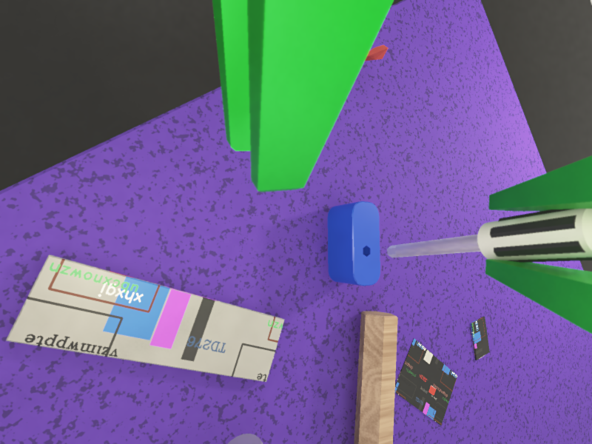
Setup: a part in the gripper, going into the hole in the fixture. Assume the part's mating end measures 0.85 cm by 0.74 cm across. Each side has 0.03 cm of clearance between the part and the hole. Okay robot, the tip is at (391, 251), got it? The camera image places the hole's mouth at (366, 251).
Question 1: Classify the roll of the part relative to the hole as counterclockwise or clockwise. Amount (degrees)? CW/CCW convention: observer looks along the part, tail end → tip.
Can't tell exactly from this view: probably between 25 degrees clockwise and 5 degrees counterclockwise. A closer look or another angle would help.
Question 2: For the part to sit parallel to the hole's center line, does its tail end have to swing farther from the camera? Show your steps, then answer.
If it were straight, the part would be seen about 48° from end-on
It's seen about 37° from end-on
Its tail end leans 48 - 37 = 11° closer to the camera, so its tip points farther from the camera
=> yes
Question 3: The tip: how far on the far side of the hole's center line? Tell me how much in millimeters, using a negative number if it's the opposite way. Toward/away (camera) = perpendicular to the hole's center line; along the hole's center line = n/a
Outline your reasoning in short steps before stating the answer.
Tip at (391, 251), hole at (366, 251)
Gap along the axis ≈ 28.7 mm
Pushed straight in, it lands at (362, 251)
Its miss has a component of 3.7 px closer to the camera
Scale that way ≈ 0.95 px/mm
Offset = 3.7 / 0.95 = 3.9 mm
=> -3.9
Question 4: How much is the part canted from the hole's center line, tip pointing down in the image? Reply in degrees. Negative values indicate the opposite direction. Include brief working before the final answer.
Tip at (391, 251)
50 mm back along its center line: (446, 246)
If it were straight, that would be at (459, 252)
The difference has a component of 6.4 px up in the image
At about 1.79 px/mm, that's 6.4 / 1.79 = 3.6 mm
Its tail end leans asin(3.6 / 50) = 4° that way, so its tip points down in the image
=> 4
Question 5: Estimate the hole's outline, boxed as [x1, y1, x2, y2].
[362, 245, 370, 256]
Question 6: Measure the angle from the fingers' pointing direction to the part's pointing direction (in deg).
20
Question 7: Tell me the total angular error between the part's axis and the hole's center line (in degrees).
12
